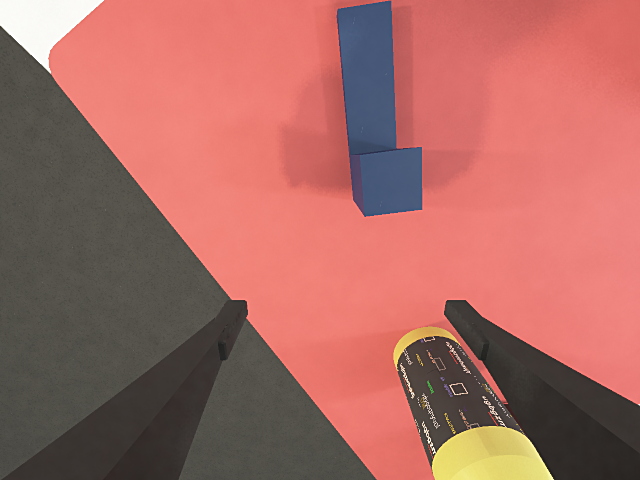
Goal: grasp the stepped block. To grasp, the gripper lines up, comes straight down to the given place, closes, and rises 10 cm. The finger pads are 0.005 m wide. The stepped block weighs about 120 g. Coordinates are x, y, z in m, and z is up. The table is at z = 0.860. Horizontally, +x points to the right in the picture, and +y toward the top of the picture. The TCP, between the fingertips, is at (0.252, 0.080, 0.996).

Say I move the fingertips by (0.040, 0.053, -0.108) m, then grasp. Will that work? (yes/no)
yes
